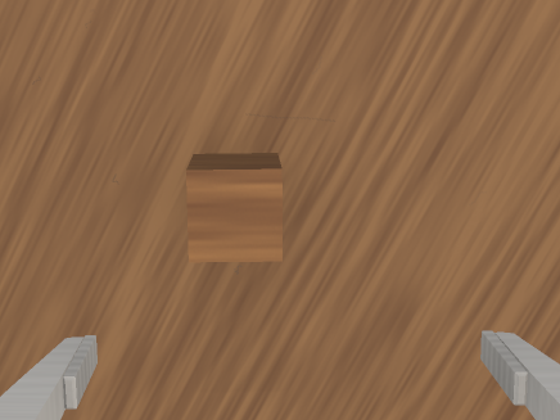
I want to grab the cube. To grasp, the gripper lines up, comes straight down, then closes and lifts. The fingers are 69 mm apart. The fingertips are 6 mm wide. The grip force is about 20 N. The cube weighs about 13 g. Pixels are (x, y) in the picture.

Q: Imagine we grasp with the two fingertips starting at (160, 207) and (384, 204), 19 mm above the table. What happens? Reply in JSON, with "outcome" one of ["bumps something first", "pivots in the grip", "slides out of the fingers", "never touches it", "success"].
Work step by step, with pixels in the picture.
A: Way in: clear.
The fingers overlap it by 10 mm from their tips.
Width at the pads: 27 mm
Once gripped, the pads press on it head-on.
Weight: about 13 g
Center of mass: (235, 204), 1 mm horizontally from the middle of where it's gripped
The pads can hold that.
Answer: {"outcome": "success"}
